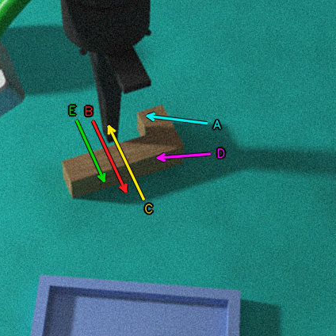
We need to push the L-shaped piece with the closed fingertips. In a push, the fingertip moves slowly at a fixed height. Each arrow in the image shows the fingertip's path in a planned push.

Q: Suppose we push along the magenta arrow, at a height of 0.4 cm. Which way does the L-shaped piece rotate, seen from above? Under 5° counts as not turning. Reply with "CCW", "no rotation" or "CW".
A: no rotation
